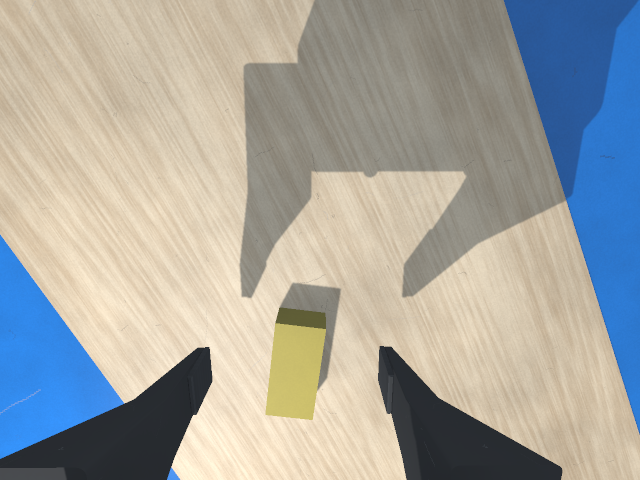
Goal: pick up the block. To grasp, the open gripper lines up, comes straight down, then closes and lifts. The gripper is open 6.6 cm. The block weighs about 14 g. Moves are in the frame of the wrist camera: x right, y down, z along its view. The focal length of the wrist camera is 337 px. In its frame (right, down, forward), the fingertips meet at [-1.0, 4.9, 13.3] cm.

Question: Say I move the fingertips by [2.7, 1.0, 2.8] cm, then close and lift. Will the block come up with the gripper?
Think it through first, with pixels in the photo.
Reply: Open fingertips: [286, 363] and [425, 362]
Their height above the table: 0.4 cm
Way in: a finger hits the block at [282, 391].
Answer: No.
